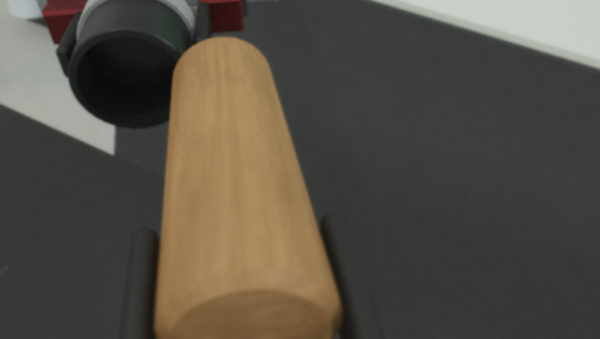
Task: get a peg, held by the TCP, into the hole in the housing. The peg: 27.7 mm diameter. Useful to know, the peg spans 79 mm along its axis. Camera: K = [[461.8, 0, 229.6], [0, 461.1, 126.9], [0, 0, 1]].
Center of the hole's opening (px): (130, 83)
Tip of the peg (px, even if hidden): (222, 79)
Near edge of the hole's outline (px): (129, 36)
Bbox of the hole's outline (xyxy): [76, 36, 183, 123]
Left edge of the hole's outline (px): (76, 80)
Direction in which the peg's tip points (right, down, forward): [-0.07, -0.56, 0.82]
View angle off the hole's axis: 36°
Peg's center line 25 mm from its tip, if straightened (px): (226, 138)
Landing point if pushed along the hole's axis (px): (221, 76)
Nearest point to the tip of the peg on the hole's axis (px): (130, 86)
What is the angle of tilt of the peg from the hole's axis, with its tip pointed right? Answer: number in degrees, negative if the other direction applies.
0
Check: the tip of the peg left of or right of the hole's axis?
Right
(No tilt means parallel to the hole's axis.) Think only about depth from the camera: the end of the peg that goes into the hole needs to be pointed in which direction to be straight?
Toward the camera
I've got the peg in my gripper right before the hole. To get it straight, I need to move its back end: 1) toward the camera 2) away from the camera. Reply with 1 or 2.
2
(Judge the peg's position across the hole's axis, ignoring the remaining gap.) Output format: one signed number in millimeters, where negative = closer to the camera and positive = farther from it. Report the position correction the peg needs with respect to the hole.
4.4
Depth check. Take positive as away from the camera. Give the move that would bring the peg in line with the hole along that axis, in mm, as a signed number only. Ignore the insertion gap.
+4.4
